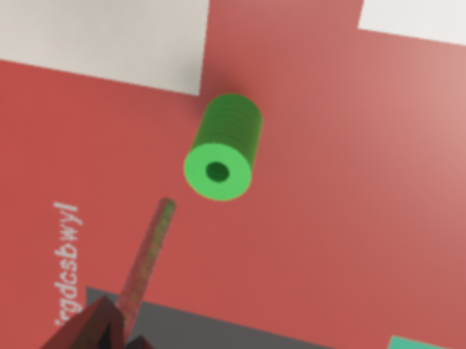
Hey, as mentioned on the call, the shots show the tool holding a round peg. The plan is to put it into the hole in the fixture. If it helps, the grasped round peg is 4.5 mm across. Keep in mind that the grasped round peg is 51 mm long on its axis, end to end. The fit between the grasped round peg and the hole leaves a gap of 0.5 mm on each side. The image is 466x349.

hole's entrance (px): [217, 172]
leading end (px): [167, 205]
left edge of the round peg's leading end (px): [158, 201]
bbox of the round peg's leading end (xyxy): [158, 197, 176, 212]
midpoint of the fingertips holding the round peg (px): [115, 337]
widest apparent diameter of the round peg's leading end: 19 px
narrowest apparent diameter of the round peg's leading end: 15 px
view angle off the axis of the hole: 36°
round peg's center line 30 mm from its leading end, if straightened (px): [129, 301]
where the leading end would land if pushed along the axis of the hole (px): [169, 201]
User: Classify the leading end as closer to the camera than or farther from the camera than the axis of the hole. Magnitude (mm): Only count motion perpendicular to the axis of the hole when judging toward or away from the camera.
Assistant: farther, 12.8 mm
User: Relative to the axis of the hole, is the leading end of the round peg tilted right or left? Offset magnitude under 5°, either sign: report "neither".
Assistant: neither
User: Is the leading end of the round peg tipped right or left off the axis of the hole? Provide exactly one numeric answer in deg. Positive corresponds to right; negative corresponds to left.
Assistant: 0
